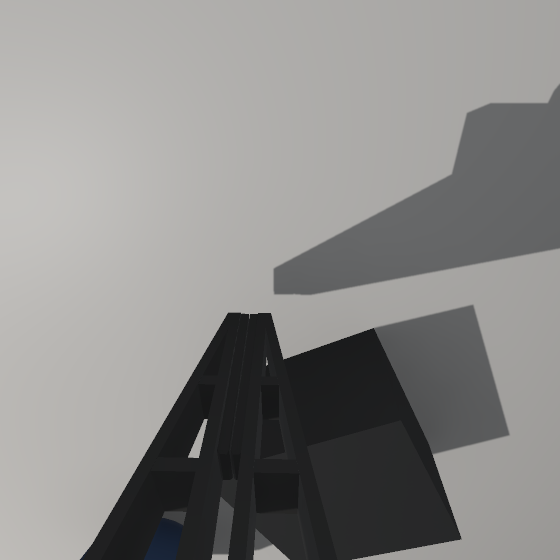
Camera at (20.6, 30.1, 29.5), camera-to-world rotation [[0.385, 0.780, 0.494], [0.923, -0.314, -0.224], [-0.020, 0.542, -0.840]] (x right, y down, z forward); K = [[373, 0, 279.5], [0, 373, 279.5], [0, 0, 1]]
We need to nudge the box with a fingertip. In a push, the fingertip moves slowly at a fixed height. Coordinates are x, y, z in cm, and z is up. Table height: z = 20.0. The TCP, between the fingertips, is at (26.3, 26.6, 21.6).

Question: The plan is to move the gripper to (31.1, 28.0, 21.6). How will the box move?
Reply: It slides, and turns clockwise by about 20° (seen from above).
